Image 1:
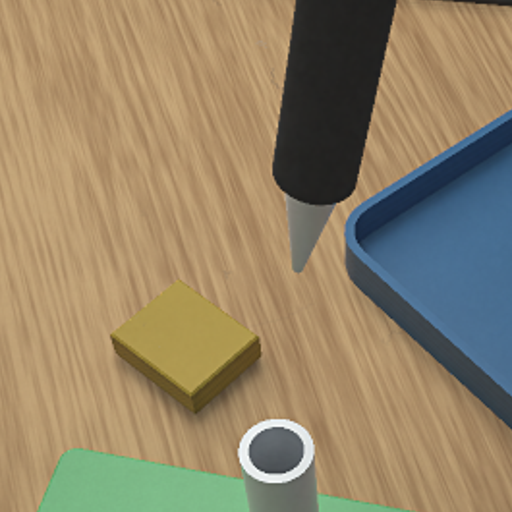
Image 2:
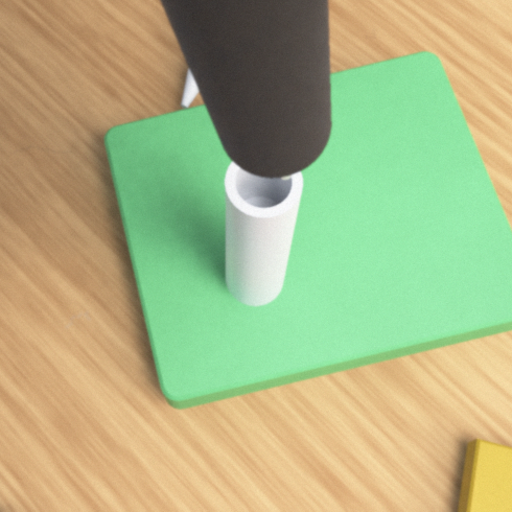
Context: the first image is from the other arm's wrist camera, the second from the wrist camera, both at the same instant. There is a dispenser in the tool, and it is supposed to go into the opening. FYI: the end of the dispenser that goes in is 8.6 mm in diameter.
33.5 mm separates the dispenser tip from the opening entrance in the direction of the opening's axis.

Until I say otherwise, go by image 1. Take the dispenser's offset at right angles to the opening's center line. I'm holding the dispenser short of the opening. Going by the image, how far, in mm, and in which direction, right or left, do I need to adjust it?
6.5 mm, left
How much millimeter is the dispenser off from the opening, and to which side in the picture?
6.5 mm to the right
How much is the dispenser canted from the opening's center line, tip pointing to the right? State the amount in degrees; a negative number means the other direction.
-10
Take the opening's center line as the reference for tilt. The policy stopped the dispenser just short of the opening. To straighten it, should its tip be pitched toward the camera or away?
Its tip should be pitched away from the camera.
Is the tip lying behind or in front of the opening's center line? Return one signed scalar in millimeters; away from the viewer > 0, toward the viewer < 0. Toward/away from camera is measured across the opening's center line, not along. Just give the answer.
+11.9
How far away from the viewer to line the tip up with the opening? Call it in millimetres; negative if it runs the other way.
-11.9
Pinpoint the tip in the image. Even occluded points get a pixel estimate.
(297, 268)
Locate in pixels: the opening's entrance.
(276, 450)
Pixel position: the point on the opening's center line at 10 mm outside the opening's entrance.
(272, 419)
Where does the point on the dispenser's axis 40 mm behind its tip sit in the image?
(337, 50)
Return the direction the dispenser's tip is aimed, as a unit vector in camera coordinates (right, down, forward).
[-0.22, 0.57, 0.79]
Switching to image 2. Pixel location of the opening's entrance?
(263, 181)
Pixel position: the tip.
(285, 173)
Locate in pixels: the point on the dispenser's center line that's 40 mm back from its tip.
(256, 42)
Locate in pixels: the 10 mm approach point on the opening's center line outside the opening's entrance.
(266, 156)
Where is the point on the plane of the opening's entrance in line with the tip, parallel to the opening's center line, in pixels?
(272, 257)
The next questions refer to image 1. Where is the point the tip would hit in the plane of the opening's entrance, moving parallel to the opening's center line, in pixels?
(307, 390)
